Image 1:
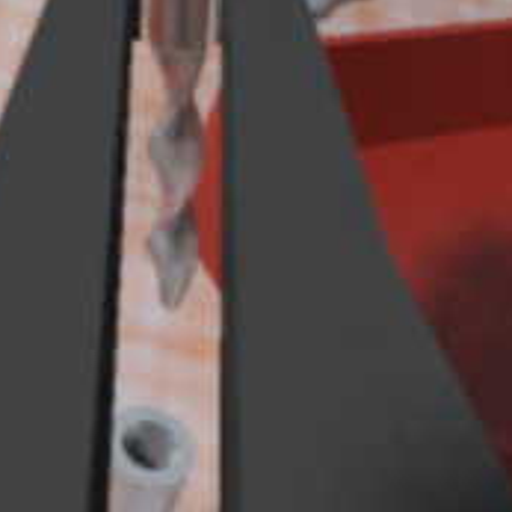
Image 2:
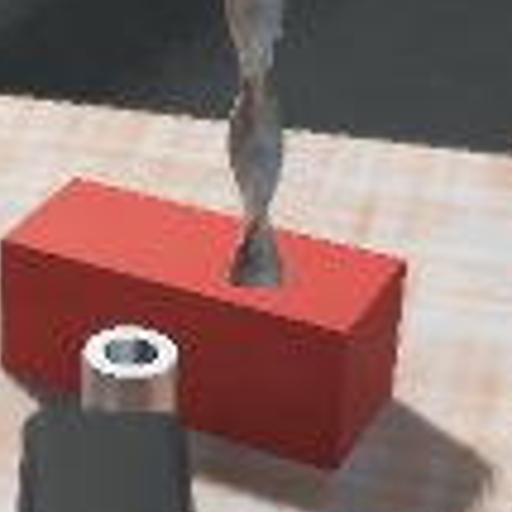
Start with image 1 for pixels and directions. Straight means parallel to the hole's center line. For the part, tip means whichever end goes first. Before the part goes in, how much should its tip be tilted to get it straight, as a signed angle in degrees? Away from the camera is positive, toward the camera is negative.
-9°
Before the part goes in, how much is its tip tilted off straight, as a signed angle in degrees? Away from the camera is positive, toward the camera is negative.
+9°
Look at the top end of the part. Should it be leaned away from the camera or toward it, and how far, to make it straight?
Away from the camera, 9 degrees
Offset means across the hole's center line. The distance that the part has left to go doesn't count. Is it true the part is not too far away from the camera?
No
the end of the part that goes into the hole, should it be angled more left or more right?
left
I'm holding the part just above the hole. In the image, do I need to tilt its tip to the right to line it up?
No
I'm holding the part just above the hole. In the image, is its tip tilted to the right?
Yes
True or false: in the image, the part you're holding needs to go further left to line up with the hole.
False
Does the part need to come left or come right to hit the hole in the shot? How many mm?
Right, 5.0 mm
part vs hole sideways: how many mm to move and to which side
5.0 mm, right
